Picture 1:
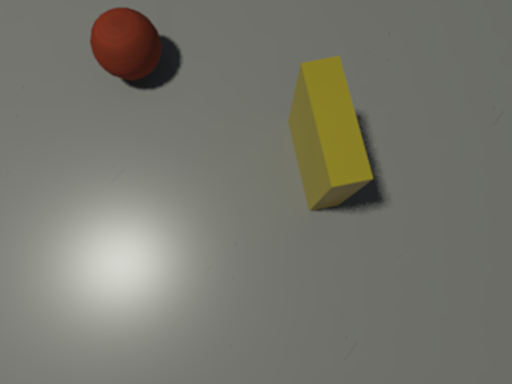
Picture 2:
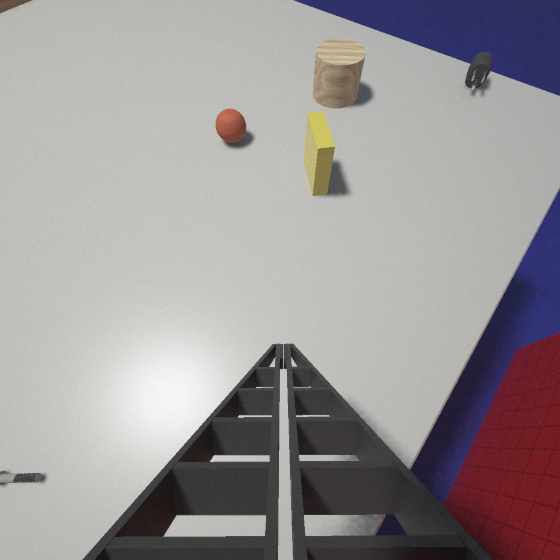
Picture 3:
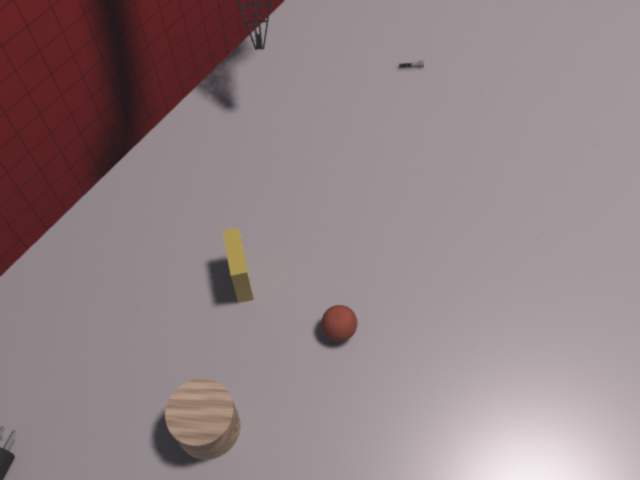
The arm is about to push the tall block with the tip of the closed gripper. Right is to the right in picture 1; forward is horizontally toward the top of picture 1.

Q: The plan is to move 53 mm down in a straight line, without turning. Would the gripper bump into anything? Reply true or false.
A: false
